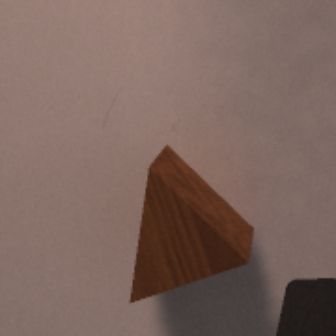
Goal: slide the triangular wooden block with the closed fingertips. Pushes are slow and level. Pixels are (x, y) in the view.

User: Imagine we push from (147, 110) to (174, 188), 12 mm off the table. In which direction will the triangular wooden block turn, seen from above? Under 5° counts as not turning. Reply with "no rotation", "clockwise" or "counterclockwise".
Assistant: no rotation
